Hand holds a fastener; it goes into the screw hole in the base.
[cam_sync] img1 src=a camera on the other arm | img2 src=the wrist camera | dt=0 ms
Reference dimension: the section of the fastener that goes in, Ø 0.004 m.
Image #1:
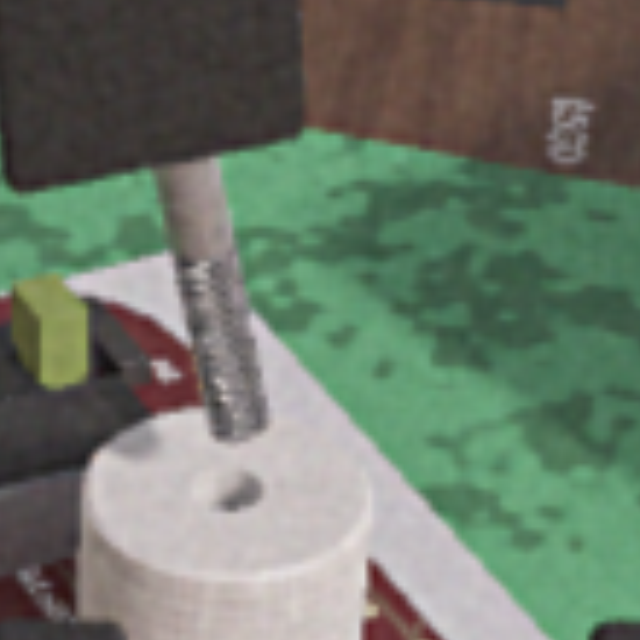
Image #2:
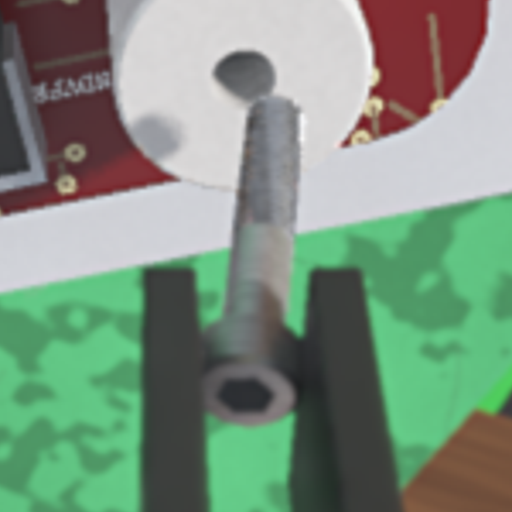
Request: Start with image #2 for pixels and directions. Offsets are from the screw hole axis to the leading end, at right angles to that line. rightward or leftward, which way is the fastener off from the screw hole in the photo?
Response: rightward

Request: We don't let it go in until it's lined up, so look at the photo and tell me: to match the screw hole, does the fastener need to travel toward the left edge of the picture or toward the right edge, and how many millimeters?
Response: Toward the left edge, 1.6 mm

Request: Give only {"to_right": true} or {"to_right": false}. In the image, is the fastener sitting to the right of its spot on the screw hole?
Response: {"to_right": true}

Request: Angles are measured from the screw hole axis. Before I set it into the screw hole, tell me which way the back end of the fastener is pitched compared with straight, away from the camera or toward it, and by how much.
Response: Away from the camera by 9°

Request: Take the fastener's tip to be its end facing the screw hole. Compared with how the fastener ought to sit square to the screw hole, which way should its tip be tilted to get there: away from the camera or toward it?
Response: Away from the camera

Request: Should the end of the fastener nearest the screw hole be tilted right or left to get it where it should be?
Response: left

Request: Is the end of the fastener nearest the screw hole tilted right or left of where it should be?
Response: right
